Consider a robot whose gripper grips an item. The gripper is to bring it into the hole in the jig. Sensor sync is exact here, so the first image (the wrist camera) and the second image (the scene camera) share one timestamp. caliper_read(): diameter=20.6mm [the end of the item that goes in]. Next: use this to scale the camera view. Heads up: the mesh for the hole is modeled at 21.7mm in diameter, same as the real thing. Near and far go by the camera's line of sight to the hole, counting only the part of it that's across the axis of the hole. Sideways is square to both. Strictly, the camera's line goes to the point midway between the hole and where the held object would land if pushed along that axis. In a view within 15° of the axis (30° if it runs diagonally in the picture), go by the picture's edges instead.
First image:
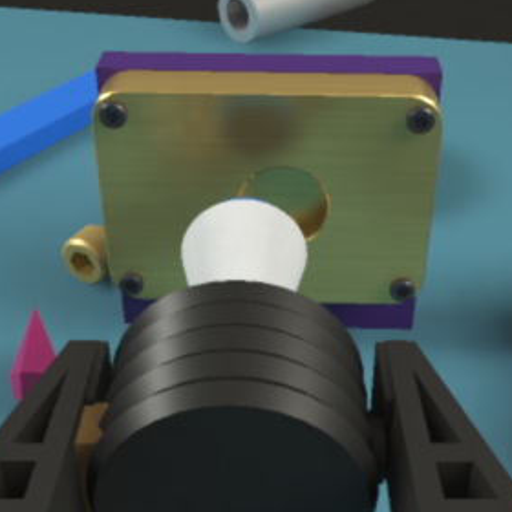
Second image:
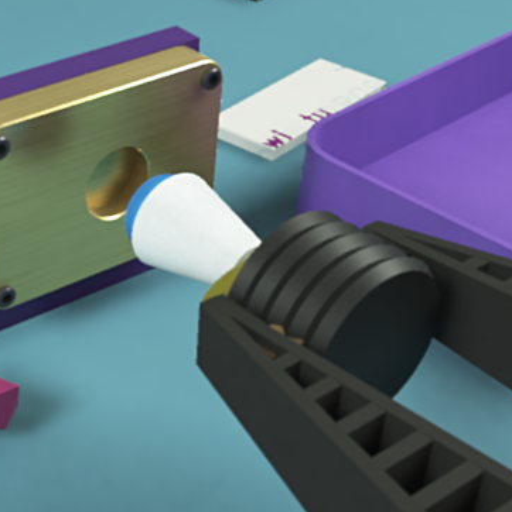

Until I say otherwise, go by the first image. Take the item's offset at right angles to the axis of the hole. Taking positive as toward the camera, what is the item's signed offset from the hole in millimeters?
+7.2 mm

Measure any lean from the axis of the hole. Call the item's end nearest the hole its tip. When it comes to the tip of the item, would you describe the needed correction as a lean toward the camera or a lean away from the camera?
Toward

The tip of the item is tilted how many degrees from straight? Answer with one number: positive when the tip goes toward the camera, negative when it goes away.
-2°

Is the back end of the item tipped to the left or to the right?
right

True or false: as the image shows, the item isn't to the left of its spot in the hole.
False

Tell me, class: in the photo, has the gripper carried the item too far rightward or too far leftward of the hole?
It has carried it too far leftward.
